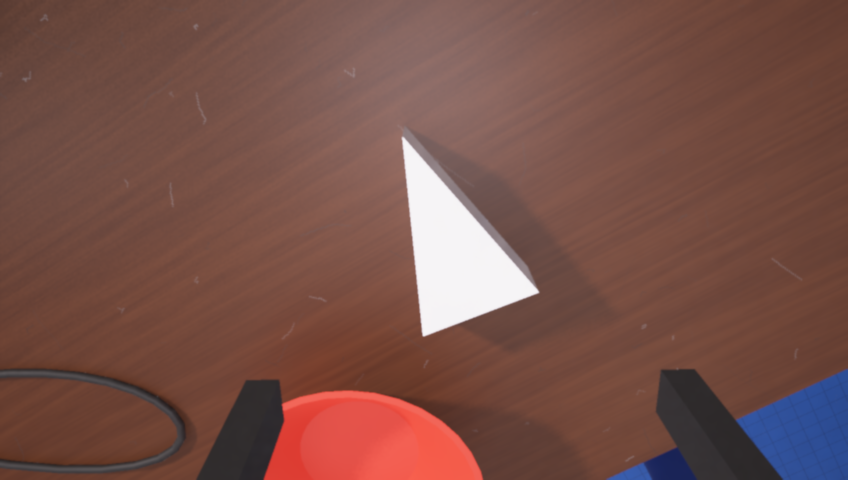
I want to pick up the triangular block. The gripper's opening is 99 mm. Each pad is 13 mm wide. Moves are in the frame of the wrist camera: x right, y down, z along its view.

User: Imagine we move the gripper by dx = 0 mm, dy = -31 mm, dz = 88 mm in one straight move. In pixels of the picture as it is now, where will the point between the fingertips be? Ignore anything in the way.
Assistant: [452, 262]

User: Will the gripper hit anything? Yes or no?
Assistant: No
